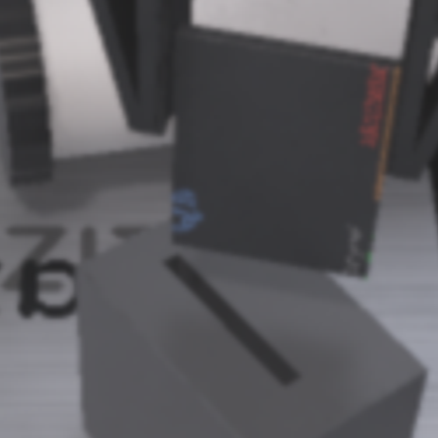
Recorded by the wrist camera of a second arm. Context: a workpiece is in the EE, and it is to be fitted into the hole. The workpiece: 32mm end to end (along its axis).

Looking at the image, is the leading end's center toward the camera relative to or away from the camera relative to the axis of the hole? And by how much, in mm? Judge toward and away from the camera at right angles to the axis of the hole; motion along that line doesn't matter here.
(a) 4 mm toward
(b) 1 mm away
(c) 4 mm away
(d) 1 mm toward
c

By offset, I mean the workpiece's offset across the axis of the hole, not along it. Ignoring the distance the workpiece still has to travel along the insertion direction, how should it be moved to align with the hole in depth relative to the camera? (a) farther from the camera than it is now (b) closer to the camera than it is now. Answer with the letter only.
b

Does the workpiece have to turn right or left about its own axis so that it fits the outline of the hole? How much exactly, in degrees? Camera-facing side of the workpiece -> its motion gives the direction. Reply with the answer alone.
Left, 40°
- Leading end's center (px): x=270, y=256
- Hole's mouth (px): x=229, y=317
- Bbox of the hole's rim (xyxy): [161, 252, 301, 387]
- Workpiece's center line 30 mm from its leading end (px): x=287, y=60

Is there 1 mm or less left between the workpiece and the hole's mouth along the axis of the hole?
No
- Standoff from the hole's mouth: 7 mm
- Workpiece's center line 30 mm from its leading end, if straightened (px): x=289, y=64
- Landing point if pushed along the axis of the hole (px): x=266, y=296
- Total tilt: 1°
